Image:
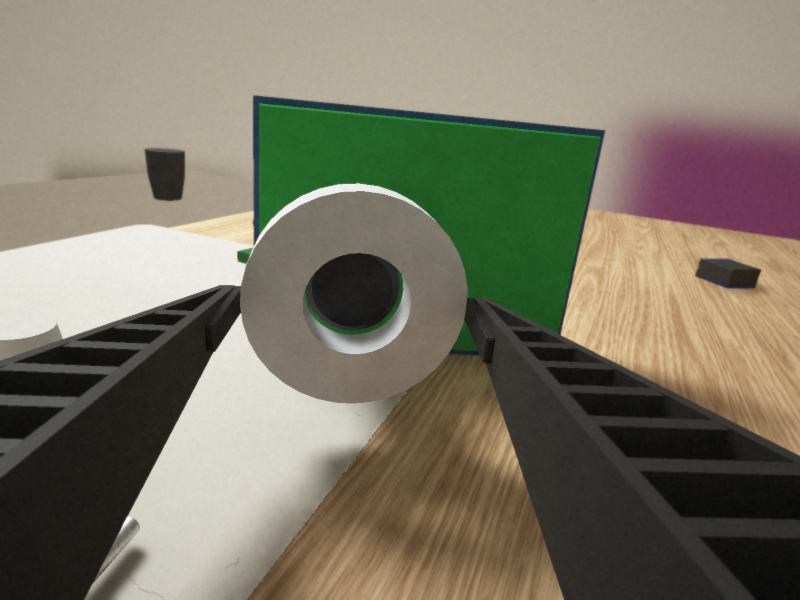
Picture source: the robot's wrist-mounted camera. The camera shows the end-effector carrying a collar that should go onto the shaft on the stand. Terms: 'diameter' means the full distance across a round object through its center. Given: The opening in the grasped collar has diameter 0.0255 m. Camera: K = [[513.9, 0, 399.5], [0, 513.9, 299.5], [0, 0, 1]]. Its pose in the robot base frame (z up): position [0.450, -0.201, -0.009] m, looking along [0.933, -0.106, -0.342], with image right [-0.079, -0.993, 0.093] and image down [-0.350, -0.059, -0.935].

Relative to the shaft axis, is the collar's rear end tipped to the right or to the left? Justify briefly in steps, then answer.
Leading end at [354, 289]
10 mm back along its center line: [357, 303]
If it were straight, that would be at [354, 303]
The difference has a component of 3.2 px to the right
At about 4.22 px/mm, that's 3.2 / 4.22 = 0.8 mm
Its rear end leans asin(0.8 / 10) = 5° that way, so its leading end points to the left
Answer: right
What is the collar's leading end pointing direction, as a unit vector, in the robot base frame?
[1.00, 0.08, 0.00]
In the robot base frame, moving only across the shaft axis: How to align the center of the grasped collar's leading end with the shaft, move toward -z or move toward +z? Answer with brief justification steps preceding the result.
Move to the right ≈ -0.5 mm, along [0.00, -1.00, 0.04]
Move further from the camera ≈ 1.2 mm, along [0.00, -0.04, -1.00]
z: -0.5 × 0.04 + 1.2 × -1.0 = -1.2 mm
Answer: -z
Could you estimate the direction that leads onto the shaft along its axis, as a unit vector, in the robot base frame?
[1.00, 0.00, 0.00]
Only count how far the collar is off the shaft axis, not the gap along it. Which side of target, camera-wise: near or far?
Near.
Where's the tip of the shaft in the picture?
[352, 289]
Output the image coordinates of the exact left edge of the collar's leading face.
[246, 290]
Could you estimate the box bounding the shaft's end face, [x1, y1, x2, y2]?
[312, 250, 392, 326]
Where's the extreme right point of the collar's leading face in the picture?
[455, 288]
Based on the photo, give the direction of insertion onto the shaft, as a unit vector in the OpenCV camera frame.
[-0.08, -0.35, 0.93]
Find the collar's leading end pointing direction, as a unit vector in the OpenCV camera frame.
[-0.15, -0.35, 0.92]
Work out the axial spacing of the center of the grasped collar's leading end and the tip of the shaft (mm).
3.2 mm
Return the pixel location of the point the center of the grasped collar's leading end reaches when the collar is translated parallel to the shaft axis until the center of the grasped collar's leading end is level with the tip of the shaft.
[354, 285]
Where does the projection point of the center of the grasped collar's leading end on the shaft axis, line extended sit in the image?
[352, 293]
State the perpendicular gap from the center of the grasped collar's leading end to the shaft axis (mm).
1.3 mm
